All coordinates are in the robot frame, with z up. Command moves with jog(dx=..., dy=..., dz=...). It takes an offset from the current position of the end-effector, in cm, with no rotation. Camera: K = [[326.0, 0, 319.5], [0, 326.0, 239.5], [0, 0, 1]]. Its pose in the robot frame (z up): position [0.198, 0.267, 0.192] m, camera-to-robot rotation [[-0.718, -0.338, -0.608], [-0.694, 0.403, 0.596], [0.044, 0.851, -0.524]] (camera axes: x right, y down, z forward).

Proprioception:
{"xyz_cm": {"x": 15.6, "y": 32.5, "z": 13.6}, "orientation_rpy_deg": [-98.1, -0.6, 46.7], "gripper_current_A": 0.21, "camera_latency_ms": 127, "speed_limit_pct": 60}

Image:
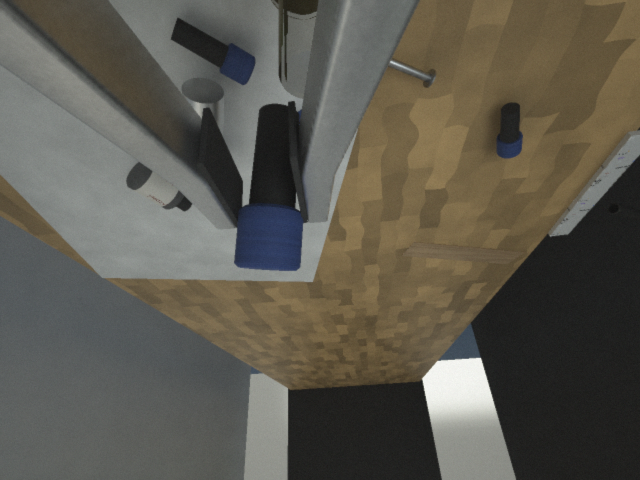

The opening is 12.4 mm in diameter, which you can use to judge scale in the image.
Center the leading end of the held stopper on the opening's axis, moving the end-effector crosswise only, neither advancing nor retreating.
jog(dx=-0.1, dy=-1.1, dz=0.0)
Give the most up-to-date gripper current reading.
0.21 A
